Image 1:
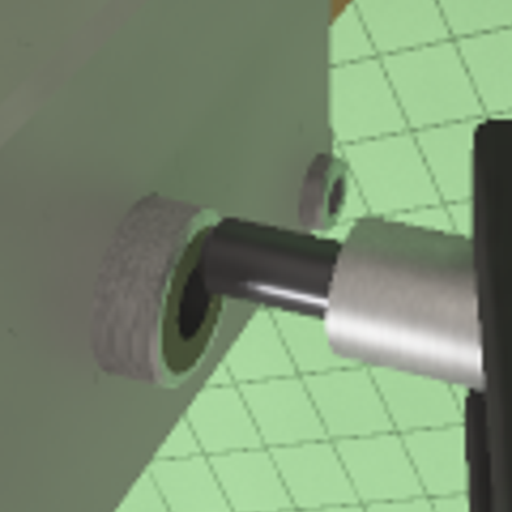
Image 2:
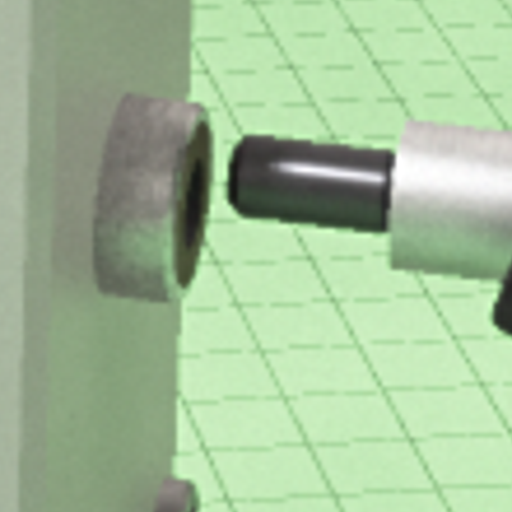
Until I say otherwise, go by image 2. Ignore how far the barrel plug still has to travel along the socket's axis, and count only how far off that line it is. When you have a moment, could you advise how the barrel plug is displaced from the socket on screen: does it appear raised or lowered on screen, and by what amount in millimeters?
Raised, 2.3 mm
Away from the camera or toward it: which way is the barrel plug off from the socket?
away
